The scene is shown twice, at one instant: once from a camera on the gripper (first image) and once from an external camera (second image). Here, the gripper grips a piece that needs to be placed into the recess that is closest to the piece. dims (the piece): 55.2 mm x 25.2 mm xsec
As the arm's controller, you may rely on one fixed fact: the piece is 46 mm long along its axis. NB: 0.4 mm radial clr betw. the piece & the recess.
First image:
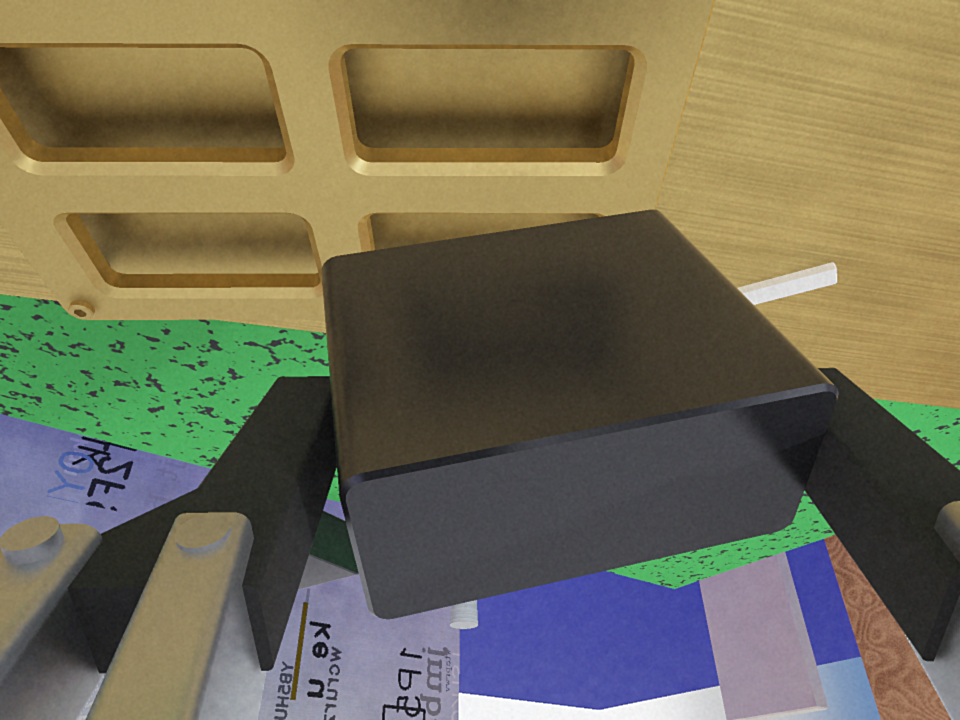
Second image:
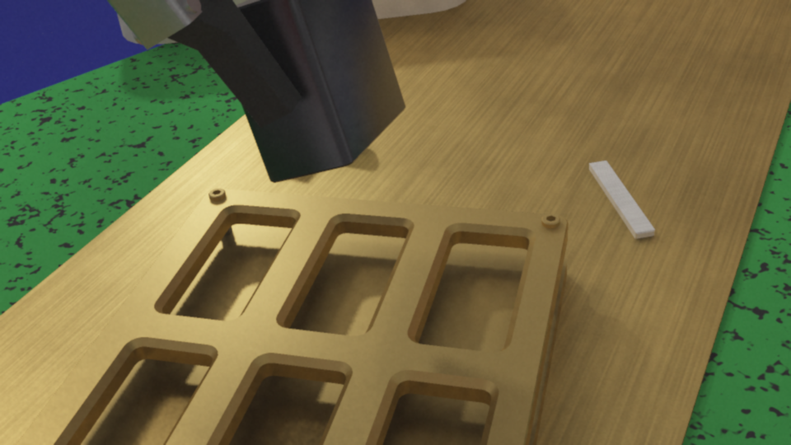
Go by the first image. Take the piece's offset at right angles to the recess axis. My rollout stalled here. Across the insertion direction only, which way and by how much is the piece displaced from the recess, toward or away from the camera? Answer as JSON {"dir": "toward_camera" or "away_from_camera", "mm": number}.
{"dir": "away_from_camera", "mm": 3}
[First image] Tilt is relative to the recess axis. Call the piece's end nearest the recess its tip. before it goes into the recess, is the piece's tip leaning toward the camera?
no
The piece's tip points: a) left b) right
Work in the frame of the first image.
a
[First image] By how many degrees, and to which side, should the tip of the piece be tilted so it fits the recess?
13° to the right
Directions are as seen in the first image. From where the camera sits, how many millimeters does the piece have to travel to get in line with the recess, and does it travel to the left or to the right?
1 mm, to the left
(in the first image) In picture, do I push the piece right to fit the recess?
No
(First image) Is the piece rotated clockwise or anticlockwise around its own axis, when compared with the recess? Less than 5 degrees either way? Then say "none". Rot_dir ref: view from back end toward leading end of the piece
none
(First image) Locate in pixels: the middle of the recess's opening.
(487, 116)
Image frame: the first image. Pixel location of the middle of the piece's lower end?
(500, 298)
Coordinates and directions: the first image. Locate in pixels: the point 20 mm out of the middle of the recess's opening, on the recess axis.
(489, 182)
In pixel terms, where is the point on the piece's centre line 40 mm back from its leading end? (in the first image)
(581, 472)
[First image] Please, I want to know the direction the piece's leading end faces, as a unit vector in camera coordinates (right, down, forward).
[-0.22, -0.59, 0.78]
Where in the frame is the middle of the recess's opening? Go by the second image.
(349, 269)
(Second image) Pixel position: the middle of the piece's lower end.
(343, 143)
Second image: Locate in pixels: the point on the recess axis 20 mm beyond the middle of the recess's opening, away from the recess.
(341, 217)
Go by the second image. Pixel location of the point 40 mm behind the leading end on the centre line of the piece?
(296, 7)
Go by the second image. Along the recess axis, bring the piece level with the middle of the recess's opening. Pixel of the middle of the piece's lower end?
(360, 267)
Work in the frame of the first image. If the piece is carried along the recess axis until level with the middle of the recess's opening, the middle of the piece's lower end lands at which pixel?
(494, 129)
